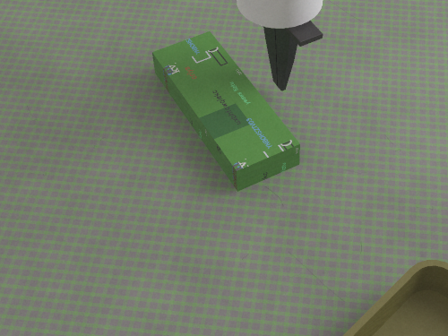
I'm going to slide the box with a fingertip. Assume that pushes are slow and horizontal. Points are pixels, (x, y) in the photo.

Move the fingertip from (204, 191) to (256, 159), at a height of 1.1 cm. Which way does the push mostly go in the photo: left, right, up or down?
right

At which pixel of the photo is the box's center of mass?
(222, 106)

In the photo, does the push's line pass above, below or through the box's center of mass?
Below it

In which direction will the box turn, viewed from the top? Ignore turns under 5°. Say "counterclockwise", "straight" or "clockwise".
counterclockwise
